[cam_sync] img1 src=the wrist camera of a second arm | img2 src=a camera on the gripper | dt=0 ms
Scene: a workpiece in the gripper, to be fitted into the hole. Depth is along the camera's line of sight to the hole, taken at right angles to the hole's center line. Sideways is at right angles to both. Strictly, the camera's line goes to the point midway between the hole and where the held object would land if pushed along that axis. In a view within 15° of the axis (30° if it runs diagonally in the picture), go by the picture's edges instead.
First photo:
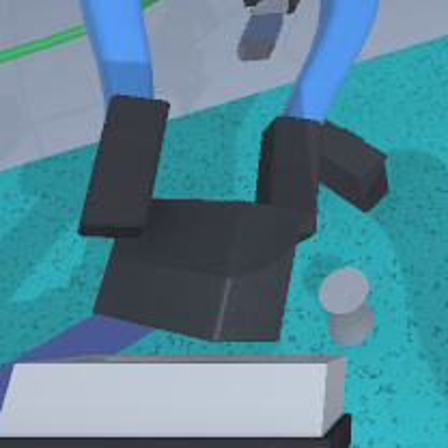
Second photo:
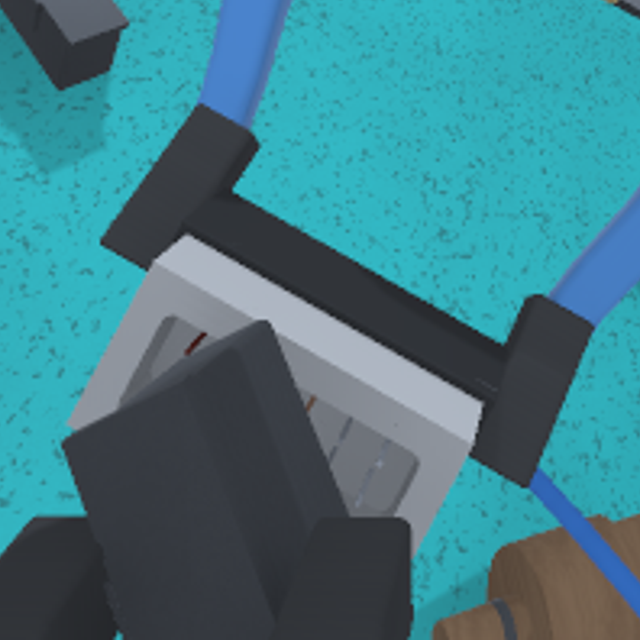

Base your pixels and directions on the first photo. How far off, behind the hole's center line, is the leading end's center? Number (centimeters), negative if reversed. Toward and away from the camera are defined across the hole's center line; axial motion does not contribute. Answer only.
0.29

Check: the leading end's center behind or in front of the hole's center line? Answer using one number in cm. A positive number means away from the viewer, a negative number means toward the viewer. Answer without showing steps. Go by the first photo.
0.29

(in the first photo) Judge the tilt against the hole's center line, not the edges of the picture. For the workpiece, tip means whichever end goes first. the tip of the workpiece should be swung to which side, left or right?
right

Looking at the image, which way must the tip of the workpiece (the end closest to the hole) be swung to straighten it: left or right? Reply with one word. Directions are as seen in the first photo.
right

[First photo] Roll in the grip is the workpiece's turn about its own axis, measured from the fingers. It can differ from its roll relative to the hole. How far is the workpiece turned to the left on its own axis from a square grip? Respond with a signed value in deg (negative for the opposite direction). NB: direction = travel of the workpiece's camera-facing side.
-26

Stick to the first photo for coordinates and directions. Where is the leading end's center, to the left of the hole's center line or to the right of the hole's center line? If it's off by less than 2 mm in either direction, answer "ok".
left

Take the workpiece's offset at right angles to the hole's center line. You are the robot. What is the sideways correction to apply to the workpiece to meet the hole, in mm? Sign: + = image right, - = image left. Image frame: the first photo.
+3.9 mm

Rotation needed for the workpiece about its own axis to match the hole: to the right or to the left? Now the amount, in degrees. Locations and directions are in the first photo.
right, 35 deg

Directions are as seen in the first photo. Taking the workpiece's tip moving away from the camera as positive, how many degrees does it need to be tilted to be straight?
-5°

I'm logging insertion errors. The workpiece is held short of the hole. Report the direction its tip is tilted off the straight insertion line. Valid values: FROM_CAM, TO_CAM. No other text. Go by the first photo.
FROM_CAM

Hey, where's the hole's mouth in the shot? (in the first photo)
[198, 358]

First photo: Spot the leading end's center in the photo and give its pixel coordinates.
[180, 326]

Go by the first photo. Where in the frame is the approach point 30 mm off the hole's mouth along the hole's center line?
[226, 183]

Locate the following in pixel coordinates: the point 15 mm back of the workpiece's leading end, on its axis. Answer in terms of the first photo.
[202, 237]

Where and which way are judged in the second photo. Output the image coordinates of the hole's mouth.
[267, 434]

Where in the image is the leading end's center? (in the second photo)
[279, 486]

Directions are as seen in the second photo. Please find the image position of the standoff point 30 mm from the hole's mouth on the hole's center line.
[151, 621]

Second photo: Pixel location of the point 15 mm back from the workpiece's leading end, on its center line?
[221, 564]

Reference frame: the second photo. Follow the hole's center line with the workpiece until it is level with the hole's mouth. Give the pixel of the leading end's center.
[293, 461]

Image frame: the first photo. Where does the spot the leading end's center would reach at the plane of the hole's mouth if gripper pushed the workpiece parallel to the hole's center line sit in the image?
[174, 358]
